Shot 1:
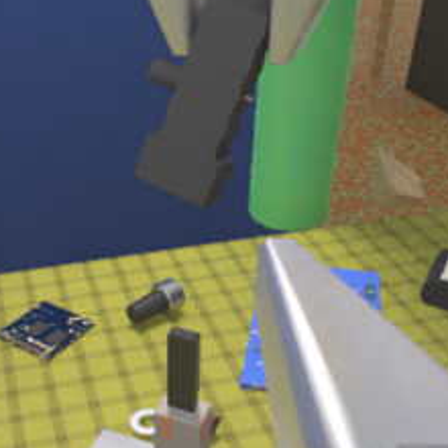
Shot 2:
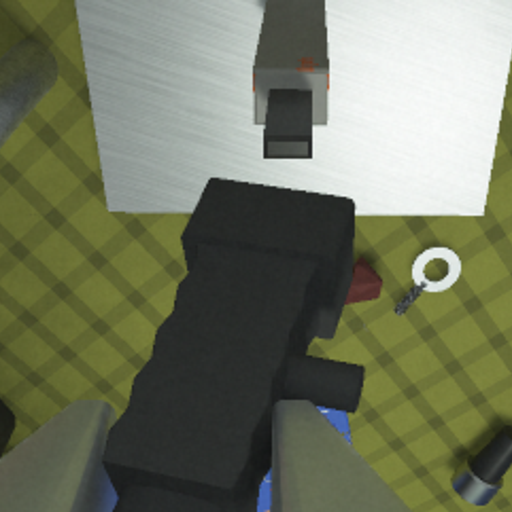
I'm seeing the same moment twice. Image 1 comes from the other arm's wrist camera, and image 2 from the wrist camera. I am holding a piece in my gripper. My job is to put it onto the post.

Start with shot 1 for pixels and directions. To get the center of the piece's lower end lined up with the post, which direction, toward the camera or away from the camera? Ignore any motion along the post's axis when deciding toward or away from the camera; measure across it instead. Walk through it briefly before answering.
Shot 1: leading end at (177, 188), post at (184, 331)
Shot 2: leading end at (283, 231), post at (287, 148)
Let g be the gap along the axis, d the offset away from shot 1's camera, and s the offset to the right in shot 1
s ≈ -2.0 mm
In shot 1 it looks 30.2 mm out along the axis: 0.8 g + 0.6 d = 30.2
In shot 2 it looks 8.7 mm out along the axis: 0.32 g + 0.86 d + 0.4 s = 8.7
Solving: g = 40.9 mm, d = -4.2 mm
Final answer: Away
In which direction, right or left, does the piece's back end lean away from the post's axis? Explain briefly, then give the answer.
Leading end at (177, 188)
30 mm back along its center line: (231, 44)
If it were straight, that would be at (178, 39)
The difference has a component of 53.9 px right
At about 5.29 px/mm, that's 53.9 / 5.29 = 10.2 mm
Its back end leans asin(10.2 / 30) = 20° that way, so its leading end points left
Final answer: Right
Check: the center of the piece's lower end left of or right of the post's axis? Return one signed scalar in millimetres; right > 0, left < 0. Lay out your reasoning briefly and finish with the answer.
Leading end at (177, 188), post at (184, 331)
Gap along the axis ≈ 41.0 mm
Pushed straight on, it lands at (175, 341)
Its miss has a component of 8.2 px left
Scale that way ≈ 4.02 px/mm
Offset = 8.2 / 4.02 = 2.0 mm
Final answer: -2.0
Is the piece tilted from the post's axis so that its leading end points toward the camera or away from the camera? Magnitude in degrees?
11 degrees toward
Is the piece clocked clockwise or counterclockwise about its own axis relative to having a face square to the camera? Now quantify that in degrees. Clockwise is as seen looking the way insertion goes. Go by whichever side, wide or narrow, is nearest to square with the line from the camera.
15 degrees clockwise
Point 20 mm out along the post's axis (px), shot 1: (185, 263)
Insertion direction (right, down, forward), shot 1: [0.01, 0.80, 0.60]
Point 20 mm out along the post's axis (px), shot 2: (284, 199)
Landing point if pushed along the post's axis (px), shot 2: (290, 117)
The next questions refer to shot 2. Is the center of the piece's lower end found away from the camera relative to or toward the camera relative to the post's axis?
Toward
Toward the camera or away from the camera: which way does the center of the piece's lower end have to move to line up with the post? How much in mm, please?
4.7 mm away
